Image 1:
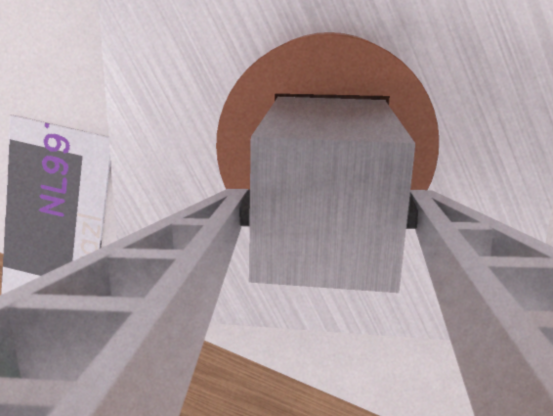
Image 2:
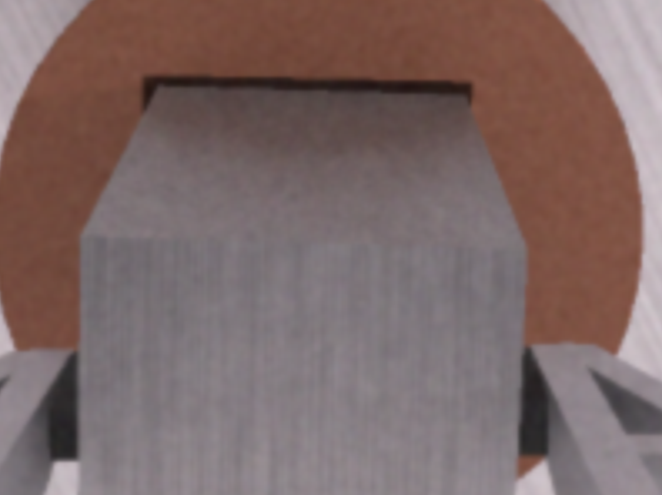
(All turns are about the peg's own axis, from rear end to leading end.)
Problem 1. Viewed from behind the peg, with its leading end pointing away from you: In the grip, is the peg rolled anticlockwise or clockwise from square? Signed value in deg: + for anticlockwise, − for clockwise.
-3
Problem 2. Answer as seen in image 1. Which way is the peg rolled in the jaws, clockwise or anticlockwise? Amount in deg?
3 degrees clockwise
